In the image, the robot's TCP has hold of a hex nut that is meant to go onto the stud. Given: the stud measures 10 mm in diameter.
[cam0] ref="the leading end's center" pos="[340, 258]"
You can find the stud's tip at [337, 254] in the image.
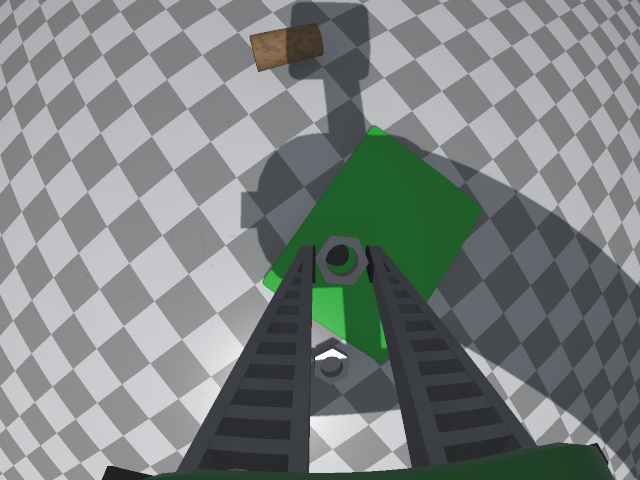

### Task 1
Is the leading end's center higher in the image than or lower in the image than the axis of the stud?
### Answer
lower
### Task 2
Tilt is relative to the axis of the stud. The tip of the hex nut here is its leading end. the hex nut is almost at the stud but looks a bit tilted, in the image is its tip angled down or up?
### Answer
its tip is angled up.
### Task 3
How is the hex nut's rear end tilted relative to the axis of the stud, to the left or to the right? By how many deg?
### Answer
left, 3°
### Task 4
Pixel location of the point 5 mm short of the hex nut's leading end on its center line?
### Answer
[341, 259]
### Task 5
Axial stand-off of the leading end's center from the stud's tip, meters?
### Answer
Hard to tell when looking along the axis: probably 0.0130 to 0.0290 m. A look from the side would help.
